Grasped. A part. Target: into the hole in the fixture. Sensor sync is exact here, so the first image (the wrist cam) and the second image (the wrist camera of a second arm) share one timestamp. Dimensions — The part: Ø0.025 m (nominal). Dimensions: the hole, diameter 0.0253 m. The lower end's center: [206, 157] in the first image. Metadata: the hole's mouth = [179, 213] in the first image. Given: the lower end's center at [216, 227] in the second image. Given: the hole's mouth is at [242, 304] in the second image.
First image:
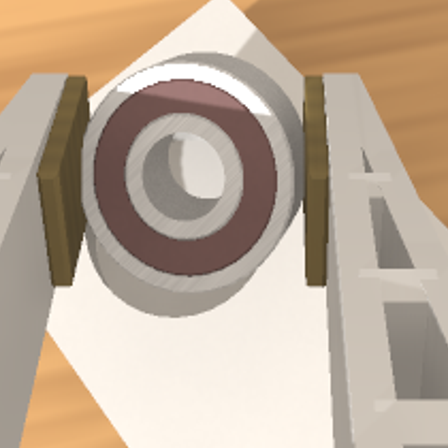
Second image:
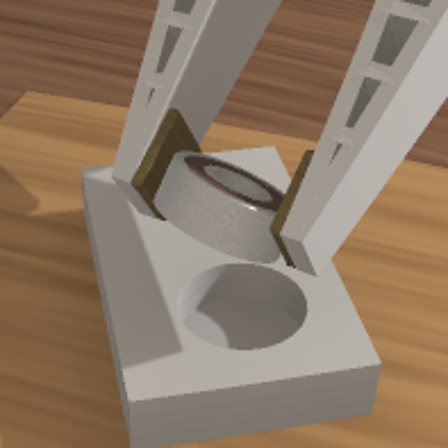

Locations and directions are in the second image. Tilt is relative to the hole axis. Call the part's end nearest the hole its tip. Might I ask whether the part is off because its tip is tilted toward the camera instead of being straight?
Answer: Yes

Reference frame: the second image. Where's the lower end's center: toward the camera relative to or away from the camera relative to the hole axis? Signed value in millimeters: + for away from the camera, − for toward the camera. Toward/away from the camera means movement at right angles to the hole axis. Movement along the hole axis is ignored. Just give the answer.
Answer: 0.0

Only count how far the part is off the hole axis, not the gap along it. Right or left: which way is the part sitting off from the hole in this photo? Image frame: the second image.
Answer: left

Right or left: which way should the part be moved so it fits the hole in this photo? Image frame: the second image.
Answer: right

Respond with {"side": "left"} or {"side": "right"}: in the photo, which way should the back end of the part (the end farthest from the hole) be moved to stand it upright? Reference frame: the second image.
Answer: {"side": "left"}
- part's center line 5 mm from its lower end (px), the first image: [194, 167]
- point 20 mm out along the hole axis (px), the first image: [164, 174]
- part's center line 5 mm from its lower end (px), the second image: [228, 203]
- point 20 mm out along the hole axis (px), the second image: [245, 220]
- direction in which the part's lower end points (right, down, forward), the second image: [-0.38, 0.85, 0.37]
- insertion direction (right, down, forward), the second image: [0.06, 0.77, 0.64]
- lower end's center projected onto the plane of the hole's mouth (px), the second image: [215, 303]
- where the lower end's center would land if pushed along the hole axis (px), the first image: [214, 195]

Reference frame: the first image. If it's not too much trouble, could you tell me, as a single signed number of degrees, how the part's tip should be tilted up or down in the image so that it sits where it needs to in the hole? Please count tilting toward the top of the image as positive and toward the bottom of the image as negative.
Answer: -27.4°

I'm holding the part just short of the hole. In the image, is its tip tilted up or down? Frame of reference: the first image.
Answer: Up

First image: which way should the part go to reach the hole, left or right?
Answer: left

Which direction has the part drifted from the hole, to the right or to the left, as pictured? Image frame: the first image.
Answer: It has drifted to the right.
